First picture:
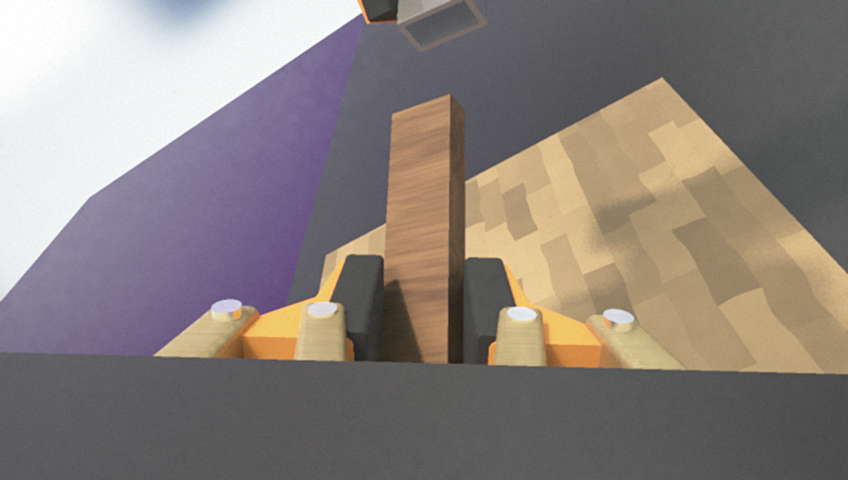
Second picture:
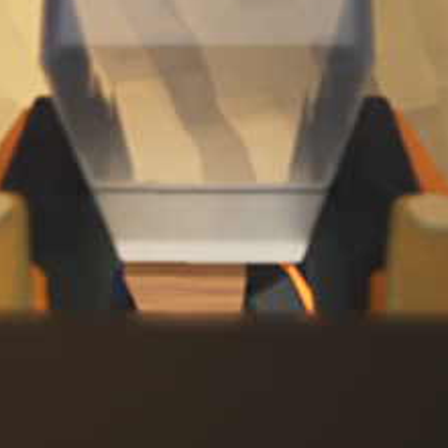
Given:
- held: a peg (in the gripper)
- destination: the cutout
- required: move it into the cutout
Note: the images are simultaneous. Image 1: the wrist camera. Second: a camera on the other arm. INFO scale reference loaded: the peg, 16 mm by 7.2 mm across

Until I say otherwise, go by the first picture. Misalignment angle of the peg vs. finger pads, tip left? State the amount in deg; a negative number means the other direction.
0

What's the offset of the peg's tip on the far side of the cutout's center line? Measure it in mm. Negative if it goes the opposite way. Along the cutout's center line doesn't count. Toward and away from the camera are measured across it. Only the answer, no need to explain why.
2

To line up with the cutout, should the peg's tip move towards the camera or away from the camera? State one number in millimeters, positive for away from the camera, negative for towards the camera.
-2

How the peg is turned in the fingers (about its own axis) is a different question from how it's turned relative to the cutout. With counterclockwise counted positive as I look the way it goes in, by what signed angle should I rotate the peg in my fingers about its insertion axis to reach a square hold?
-32°

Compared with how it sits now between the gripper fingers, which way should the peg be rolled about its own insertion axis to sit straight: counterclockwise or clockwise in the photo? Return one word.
clockwise

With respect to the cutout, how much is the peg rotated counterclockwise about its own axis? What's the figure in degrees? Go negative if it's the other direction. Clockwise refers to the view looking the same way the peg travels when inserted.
0
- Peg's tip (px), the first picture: [428, 112]
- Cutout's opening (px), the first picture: [441, 24]
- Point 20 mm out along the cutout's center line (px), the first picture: [440, 90]
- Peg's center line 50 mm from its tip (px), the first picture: [422, 317]
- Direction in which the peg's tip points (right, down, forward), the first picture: [0.03, -0.93, 0.37]
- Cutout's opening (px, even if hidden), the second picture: [210, 209]
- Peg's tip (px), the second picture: [185, 250]
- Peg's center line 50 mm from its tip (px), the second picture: [192, 306]
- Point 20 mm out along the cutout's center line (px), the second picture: [211, 245]
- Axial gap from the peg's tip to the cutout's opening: 25 mm
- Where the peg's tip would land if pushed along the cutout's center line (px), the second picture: [179, 207]
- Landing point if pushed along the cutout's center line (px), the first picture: [430, 30]
